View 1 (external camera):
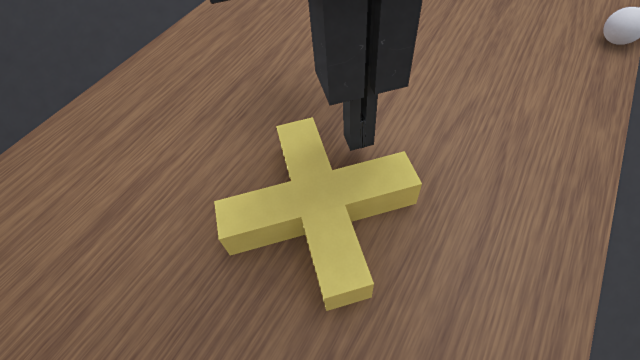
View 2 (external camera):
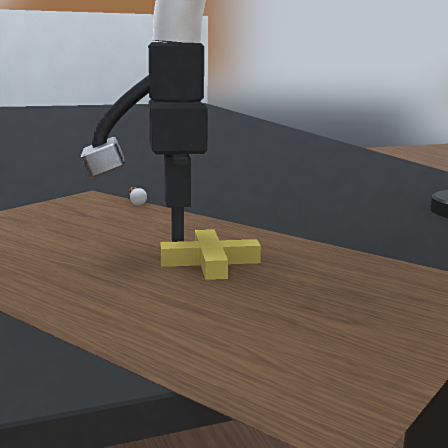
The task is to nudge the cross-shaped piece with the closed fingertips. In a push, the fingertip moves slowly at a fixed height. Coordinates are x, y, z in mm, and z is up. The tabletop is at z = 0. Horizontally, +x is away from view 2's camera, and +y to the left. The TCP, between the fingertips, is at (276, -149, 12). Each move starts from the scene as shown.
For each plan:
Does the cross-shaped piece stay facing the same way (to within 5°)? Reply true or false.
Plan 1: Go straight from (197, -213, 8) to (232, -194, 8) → false
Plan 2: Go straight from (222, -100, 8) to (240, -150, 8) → true
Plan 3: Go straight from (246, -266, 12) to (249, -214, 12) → true
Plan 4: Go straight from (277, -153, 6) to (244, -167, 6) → false
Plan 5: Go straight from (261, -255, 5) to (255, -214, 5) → true
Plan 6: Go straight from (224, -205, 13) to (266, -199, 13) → false
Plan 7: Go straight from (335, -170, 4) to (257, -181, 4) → true
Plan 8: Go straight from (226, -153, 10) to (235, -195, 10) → false
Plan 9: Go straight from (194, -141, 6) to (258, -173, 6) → false
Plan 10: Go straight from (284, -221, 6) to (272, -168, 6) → false
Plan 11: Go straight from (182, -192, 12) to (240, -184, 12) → true
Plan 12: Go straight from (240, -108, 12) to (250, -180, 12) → true
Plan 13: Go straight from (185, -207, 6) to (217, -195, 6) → true
